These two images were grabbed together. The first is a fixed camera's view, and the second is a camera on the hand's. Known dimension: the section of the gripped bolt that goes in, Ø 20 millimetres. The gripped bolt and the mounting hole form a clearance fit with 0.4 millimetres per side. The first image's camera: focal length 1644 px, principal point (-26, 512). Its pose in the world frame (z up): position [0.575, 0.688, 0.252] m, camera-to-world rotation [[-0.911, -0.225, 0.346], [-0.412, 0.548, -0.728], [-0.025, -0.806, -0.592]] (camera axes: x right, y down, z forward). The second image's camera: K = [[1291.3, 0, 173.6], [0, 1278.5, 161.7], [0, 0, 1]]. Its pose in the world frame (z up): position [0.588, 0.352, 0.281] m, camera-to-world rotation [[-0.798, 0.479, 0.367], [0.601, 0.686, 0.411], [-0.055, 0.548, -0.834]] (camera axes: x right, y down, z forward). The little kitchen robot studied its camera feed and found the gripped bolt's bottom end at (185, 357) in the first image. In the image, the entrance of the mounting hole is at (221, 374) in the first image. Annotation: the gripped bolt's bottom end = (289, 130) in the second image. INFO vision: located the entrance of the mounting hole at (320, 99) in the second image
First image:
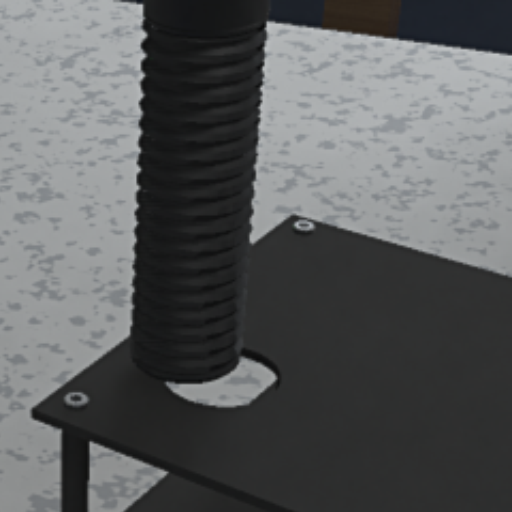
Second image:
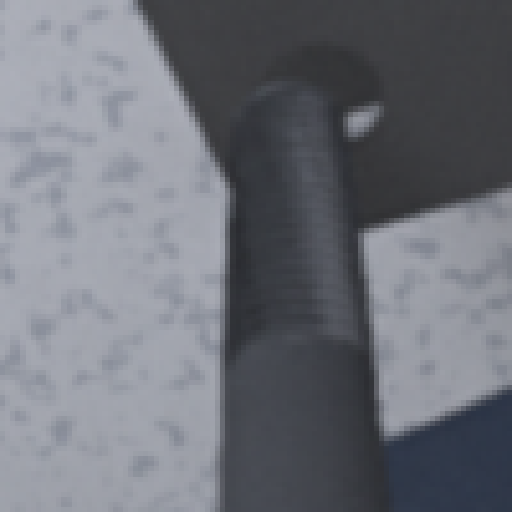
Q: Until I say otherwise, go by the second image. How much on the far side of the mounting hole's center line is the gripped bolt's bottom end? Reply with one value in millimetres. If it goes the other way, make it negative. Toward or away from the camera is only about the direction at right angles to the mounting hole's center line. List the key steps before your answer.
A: The second image: tip at (289, 130), mounting hole at (320, 99)
The first image: tip at (185, 357), mounting hole at (221, 374)
Let g be the gap along the axis, d the offset away from the second image's camera, and s the offset to the right in the second image
s ≈ -5.2 mm
In the second image it looks 4.6 mm out along the axis: 0.51 g + 0.86 d + 0.02 s = 4.6
In the first image it looks 2.7 mm out along the axis: 0.85 g - 0.36 d - 0.38 s = 2.7
Solving: g = 2.5 mm, d = 4.0 mm
Answer: 4.0
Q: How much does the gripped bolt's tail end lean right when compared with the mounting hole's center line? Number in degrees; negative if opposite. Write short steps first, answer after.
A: Tip at (289, 130)
50 mm back along its center line: (297, 330)
If it were straight, that would be at (297, 330)
The difference has a component of 0.0 px left
At about 7.68 px/mm, that's 0.0 / 7.68 = 0.0 mm
Its tail end leans asin(0.0 / 50) = 0° that way
Answer: 0
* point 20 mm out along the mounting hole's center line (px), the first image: (229, 273)
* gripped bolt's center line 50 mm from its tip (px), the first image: (201, 85)
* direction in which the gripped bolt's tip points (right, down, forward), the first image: [0.03, 0.81, 0.59]
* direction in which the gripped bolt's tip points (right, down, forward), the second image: [0.05, -0.55, 0.83]
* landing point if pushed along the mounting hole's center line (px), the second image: (289, 122)
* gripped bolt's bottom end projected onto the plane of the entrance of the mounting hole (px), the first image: (184, 369)
